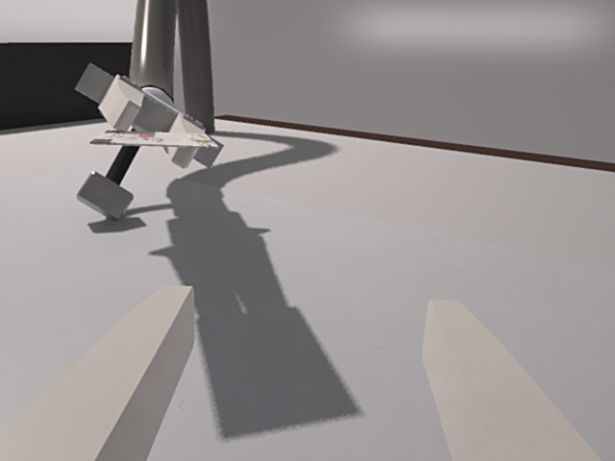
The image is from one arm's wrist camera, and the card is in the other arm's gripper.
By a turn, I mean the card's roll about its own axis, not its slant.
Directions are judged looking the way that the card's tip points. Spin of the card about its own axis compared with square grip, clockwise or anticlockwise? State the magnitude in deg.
30 deg clockwise

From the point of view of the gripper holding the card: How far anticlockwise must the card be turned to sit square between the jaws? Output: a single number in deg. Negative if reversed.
+30

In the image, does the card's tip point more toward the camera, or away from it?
toward

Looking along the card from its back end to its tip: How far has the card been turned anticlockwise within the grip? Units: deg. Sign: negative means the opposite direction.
-30

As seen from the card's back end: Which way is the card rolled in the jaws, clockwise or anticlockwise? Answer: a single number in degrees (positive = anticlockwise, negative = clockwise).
-30
